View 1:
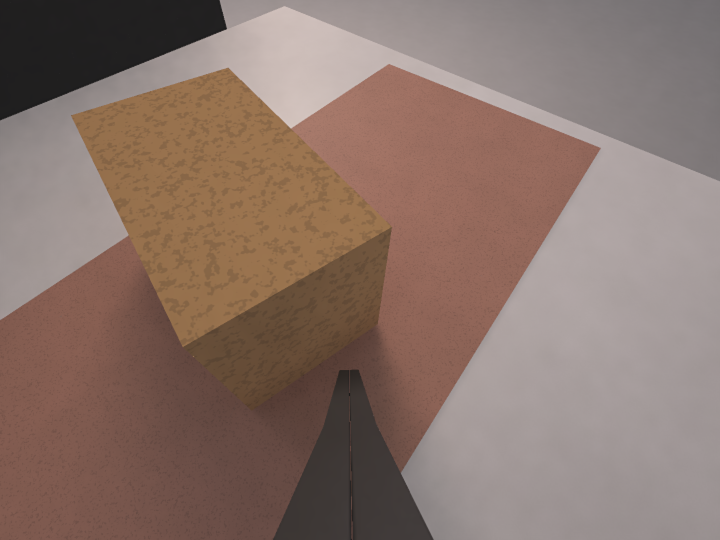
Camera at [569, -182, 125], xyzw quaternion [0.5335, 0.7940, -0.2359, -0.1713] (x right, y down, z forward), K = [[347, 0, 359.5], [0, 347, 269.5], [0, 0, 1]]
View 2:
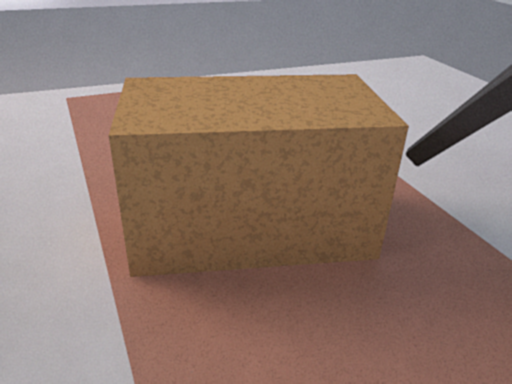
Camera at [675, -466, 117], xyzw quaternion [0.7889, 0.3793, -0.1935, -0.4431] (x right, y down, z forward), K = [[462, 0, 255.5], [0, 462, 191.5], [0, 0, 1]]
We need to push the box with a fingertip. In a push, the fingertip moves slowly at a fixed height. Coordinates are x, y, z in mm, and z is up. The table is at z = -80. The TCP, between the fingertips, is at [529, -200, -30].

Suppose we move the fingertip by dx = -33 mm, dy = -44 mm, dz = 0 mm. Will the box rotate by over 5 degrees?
No

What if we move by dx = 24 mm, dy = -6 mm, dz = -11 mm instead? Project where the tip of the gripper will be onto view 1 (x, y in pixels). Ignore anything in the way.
[315, 436]

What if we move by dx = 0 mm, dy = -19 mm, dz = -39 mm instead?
[318, 390]

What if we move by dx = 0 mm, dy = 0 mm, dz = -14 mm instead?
[349, 391]

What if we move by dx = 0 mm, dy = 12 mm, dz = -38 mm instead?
[369, 411]

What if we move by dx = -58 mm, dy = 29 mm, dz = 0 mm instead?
[444, 298]

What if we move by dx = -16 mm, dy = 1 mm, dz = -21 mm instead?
[362, 365]
